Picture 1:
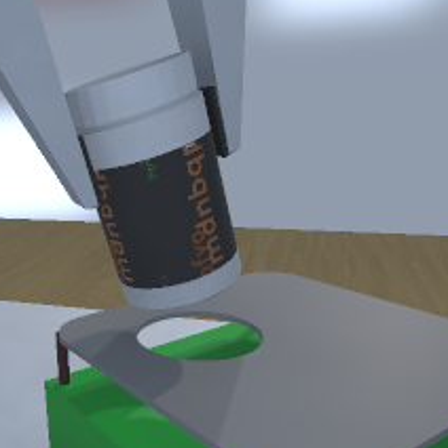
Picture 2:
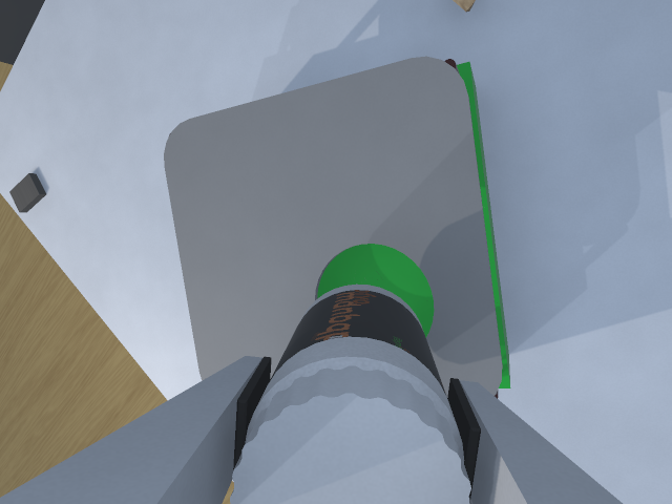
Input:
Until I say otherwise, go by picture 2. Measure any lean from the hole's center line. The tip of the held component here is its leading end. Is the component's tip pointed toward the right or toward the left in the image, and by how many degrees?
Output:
Toward the left, 16°
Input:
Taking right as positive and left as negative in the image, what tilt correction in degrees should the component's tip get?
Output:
16°
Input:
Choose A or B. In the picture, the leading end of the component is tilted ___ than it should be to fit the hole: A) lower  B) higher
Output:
B
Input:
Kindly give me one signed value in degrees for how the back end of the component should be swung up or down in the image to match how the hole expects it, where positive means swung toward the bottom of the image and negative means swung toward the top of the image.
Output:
-2°
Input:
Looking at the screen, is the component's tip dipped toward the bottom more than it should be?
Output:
No
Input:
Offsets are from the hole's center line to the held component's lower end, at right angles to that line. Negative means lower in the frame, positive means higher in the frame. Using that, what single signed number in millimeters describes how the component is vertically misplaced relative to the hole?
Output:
-11.5 mm
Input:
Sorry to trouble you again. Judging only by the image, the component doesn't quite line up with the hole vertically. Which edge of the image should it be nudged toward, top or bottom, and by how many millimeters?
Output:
Top, 11.5 mm
